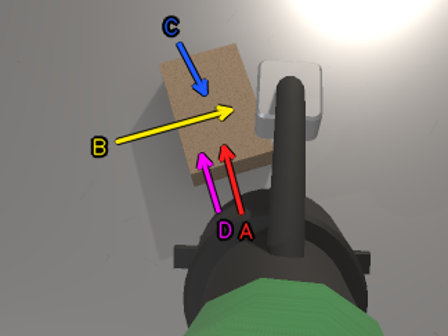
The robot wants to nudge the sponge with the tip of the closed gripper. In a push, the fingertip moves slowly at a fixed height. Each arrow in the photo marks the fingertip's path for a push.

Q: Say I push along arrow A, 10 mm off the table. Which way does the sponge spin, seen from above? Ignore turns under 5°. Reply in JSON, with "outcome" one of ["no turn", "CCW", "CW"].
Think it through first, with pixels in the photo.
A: The push goes from [241, 212] to [224, 147].
In the photo, it goes mostly up.
The center of mass is at [215, 113].
The push's line passes through the center of mass.
Pushing up, through the center of mass, slides it with almost no turn.
Answer: {"outcome": "no turn"}
